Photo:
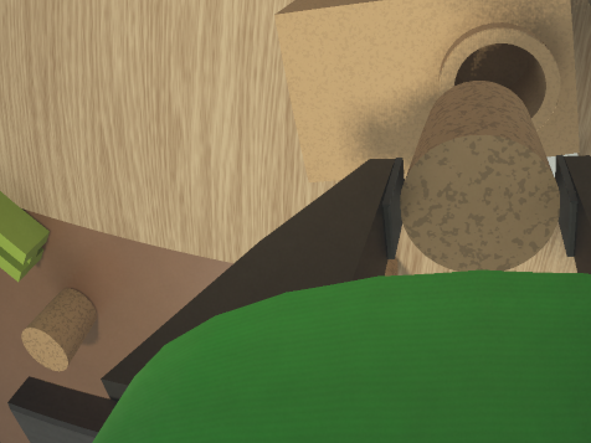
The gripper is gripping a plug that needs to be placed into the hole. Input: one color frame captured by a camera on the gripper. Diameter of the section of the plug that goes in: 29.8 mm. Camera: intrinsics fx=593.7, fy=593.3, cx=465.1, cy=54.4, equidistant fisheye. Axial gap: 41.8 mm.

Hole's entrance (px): (500, 88)
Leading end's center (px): (479, 130)
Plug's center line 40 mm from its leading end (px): (480, 204)
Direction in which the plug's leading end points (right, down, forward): [0.02, -0.25, 0.97]
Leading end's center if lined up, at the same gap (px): (514, 137)
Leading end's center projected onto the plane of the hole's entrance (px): (471, 82)

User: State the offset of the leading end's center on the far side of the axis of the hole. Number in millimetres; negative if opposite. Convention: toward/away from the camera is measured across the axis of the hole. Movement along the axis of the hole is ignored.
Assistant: -4

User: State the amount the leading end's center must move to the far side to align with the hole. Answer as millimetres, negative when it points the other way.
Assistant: 4

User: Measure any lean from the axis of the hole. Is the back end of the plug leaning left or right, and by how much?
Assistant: Left, 3°

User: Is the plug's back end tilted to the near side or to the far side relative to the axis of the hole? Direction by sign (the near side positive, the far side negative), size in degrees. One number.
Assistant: 1

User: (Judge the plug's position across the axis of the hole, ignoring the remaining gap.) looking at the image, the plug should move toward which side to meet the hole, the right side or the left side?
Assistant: the right side
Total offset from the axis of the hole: 10 mm
